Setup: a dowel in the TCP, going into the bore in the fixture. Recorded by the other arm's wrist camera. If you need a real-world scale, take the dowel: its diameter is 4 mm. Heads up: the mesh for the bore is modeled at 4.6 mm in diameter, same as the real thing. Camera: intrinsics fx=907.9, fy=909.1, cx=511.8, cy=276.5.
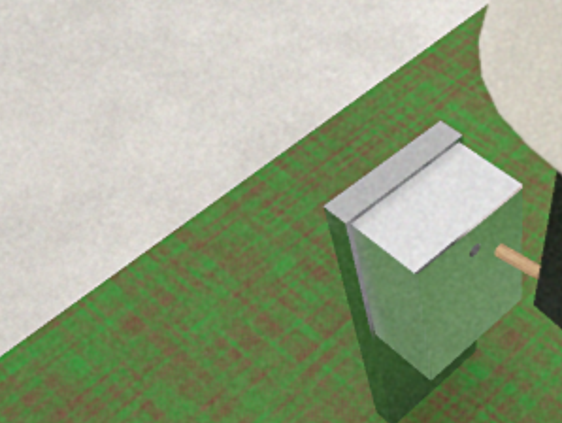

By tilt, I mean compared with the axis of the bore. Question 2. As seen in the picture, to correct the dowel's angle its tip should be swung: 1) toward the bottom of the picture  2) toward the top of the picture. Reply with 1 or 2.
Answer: 2
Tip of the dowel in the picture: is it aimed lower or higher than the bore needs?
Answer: lower
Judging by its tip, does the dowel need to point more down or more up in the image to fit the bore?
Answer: up
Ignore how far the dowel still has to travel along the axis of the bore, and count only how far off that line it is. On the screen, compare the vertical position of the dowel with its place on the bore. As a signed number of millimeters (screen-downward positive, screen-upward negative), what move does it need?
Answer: +4.2 mm
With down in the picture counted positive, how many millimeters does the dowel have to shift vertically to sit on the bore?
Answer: 4.2 mm
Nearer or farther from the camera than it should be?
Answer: nearer
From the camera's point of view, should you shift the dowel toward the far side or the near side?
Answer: The far side
